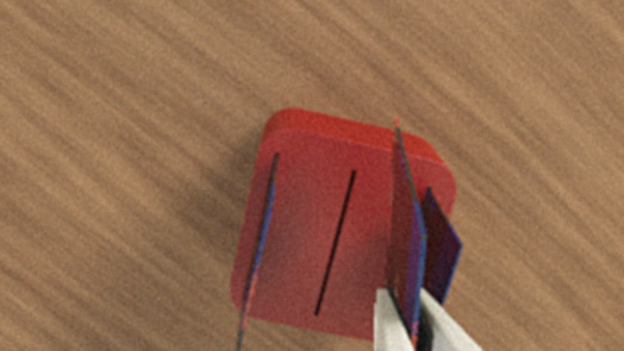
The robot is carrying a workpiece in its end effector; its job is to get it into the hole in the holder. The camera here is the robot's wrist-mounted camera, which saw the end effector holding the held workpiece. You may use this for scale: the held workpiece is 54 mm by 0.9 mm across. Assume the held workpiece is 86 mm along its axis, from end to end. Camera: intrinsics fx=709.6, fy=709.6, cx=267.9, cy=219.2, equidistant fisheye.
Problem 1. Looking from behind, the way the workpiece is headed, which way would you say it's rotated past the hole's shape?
Counterclockwise.

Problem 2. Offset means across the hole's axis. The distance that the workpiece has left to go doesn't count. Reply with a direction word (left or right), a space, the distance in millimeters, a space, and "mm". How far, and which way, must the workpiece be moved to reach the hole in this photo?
left 20.6 mm

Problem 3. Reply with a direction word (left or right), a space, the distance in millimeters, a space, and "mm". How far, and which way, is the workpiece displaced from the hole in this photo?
right 20.6 mm

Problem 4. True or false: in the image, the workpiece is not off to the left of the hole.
True

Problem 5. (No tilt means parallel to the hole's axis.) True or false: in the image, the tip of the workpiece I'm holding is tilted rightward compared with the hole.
True

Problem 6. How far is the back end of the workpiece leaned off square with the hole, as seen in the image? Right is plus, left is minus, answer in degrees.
-5°

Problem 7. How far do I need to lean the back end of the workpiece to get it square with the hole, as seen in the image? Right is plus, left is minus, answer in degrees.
5°

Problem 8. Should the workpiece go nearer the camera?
No

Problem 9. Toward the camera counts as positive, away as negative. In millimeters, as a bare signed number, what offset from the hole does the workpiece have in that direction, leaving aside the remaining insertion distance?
17.0
